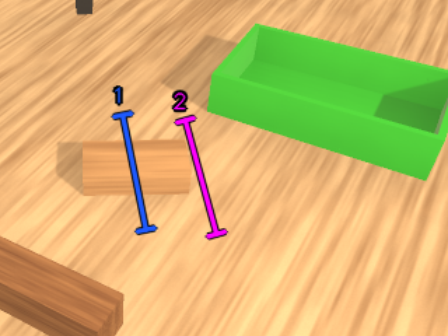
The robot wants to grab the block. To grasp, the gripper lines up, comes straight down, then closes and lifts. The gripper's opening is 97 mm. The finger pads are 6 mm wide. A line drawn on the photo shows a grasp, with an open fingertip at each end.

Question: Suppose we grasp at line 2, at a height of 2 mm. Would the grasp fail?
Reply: Yes
